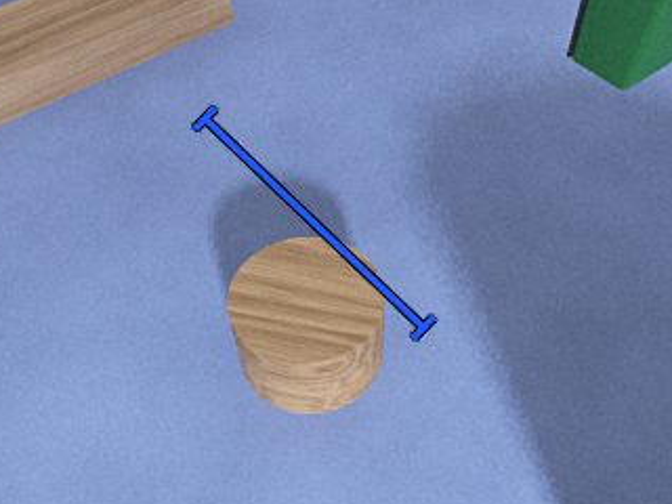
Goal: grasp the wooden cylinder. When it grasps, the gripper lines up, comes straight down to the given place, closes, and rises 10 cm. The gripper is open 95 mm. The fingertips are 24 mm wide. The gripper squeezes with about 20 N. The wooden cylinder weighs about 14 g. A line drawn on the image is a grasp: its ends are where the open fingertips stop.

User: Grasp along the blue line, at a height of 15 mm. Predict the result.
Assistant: A finger catches its edge, and pushes it aside.
